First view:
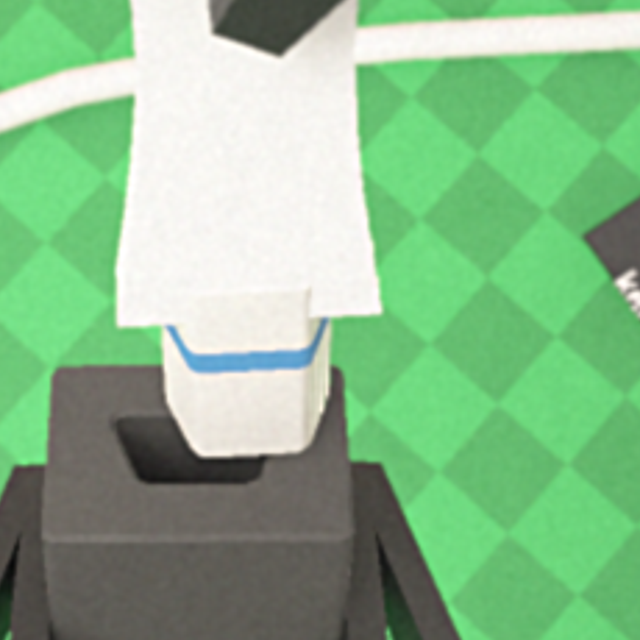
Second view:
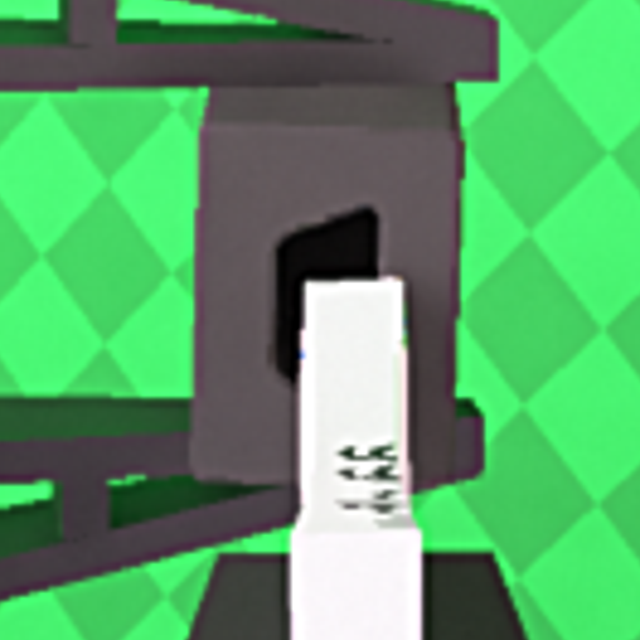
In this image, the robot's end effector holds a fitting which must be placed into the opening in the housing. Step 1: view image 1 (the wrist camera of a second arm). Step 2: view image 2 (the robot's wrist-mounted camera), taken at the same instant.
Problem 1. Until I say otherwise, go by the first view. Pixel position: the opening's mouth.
[197, 446]

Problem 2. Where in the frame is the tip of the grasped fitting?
[249, 423]

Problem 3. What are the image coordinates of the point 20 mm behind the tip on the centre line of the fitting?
[247, 234]

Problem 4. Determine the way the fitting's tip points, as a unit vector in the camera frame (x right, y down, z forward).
[0.01, 0.69, 0.72]

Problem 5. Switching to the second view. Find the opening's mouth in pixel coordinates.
[326, 309]

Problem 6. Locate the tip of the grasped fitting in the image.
[354, 373]

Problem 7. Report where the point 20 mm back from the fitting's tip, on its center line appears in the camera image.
[355, 464]

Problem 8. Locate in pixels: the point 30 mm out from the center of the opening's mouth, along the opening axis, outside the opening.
[318, 457]

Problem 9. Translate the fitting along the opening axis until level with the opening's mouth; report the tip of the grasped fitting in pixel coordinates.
[354, 371]

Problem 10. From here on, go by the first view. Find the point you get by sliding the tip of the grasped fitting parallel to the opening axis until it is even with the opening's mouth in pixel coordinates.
[249, 426]

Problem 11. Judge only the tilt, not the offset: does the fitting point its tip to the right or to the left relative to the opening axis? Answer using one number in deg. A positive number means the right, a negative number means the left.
1

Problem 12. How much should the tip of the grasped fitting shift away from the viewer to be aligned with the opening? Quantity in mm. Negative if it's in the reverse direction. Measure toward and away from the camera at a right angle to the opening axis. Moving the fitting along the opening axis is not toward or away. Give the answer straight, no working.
-1.8

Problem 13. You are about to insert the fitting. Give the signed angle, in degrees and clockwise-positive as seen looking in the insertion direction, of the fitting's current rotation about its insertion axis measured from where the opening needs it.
-2°

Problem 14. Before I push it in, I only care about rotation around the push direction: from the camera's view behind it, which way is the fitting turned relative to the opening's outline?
Counterclockwise
